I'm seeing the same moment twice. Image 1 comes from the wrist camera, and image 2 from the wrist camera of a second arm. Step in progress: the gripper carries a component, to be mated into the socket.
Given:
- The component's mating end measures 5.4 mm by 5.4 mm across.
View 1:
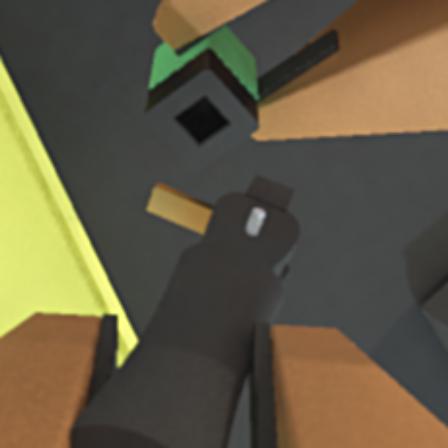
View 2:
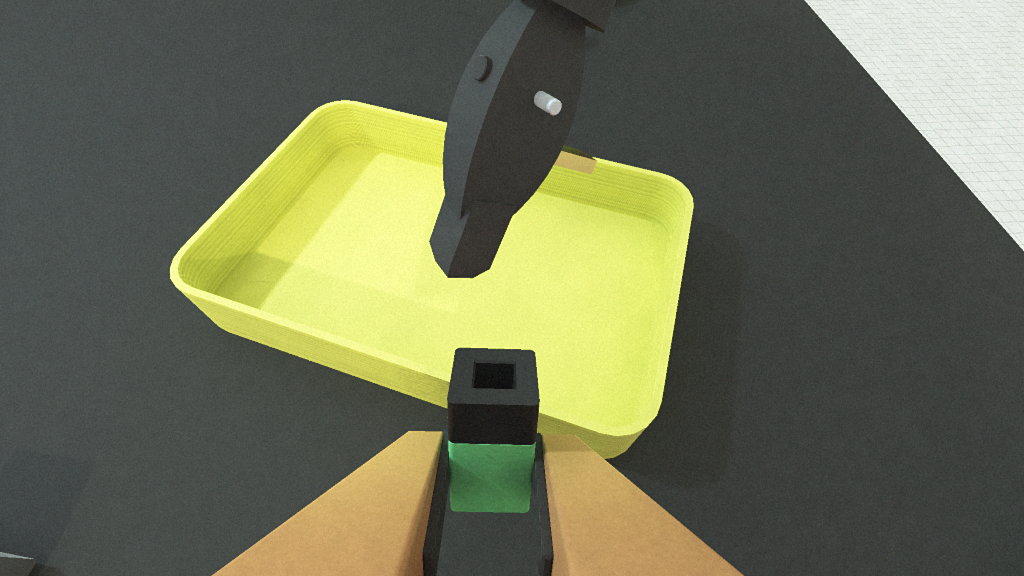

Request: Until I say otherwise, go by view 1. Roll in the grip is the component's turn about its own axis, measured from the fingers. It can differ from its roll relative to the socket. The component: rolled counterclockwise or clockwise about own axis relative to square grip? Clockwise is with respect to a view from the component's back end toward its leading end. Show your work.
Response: Across its leading end, its midline runs from (258, 190) to (282, 200)
Square in the fingers, that would run from (258, 193) to (283, 197)
So it's rolled about 16° clockwise
Answer: Clockwise
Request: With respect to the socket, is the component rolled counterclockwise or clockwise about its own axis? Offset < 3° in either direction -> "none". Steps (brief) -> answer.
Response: Across its leading end, its midline runs from (258, 190) to (282, 200)
Matched to the socket, that would run from (263, 185) to (278, 205)
So it's rolled about 33° counterclockwise
Answer: Counterclockwise
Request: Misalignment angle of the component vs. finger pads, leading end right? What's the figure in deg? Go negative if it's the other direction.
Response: 12
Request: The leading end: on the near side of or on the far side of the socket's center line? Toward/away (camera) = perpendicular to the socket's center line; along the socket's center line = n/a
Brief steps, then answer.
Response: View 1: leading end at (270, 195), socket at (202, 121)
View 2: leading end at (454, 269), socket at (494, 374)
Let g be the gap along the axis, d the offset away from view 1's camera, and s the offset to the right in view 1
s ≈ 9.7 mm
In view 1 it looks 9.2 mm out along the axis: 0.49 g + 0.87 d - 0.06 s = 9.2
In view 2 it looks 11.7 mm out along the axis: 0.77 g + 0.39 d - 0.5 s = 11.7
Solving: g = 22.1 mm, d = -1.2 mm
Answer: Near side
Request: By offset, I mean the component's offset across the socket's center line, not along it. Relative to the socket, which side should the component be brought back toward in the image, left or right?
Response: Left
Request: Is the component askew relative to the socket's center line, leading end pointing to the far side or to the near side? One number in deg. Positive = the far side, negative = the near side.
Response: 16
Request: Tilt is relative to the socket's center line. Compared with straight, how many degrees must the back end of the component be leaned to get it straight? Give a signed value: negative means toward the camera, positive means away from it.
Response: +16°
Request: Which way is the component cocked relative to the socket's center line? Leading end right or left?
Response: Right
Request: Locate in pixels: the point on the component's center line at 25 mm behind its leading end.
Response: (235, 269)
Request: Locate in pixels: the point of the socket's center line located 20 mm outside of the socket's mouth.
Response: (198, 194)
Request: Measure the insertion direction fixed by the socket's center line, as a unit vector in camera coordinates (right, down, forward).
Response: [0.01, -0.40, 0.91]
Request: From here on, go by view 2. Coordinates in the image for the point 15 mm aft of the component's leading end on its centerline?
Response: (501, 145)
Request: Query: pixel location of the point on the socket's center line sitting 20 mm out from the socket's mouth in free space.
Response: (498, 256)
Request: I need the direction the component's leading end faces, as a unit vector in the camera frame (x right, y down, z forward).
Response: [-0.37, 0.81, 0.45]
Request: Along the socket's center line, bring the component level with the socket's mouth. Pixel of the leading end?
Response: (456, 411)
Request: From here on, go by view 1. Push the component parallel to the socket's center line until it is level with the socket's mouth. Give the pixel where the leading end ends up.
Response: (264, 114)
